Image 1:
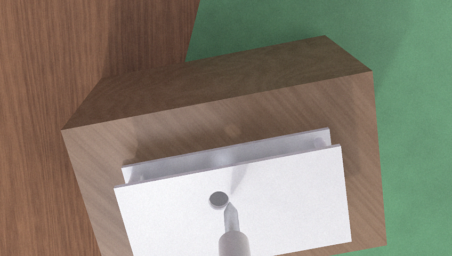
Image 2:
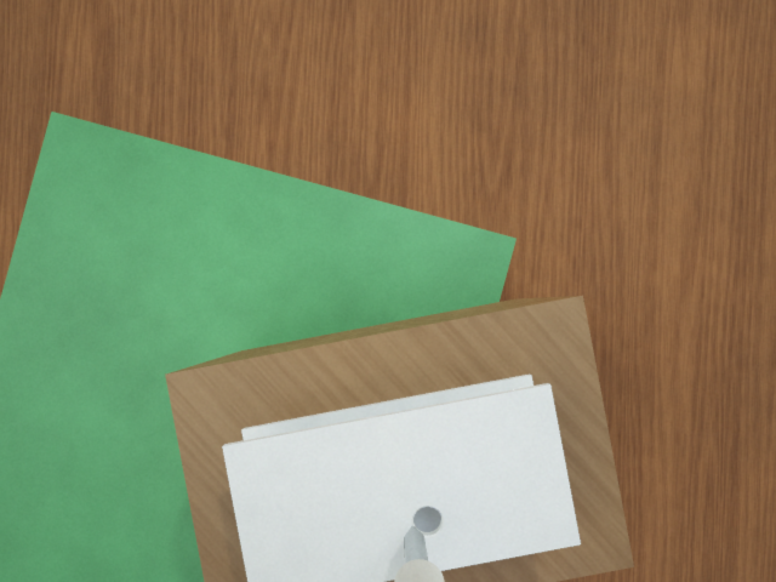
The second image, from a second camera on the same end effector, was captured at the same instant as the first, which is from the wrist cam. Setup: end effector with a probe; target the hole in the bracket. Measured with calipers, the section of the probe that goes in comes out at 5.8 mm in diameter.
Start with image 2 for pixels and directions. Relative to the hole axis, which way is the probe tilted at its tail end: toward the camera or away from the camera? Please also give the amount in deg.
0°
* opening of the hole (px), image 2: [427, 521]
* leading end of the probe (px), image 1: [229, 202]
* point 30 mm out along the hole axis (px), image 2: [437, 574]
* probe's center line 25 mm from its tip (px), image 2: [417, 570]
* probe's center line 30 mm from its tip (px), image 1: [233, 242]
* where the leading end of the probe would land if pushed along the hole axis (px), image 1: [229, 199]
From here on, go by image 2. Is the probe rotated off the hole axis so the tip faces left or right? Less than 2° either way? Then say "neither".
neither
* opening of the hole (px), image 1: [218, 200]
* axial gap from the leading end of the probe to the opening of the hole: 2.7 mm
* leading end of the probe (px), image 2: [412, 527]
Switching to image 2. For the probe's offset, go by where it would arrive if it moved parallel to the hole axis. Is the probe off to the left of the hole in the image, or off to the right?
It's off to the left.
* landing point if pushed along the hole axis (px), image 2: [412, 523]
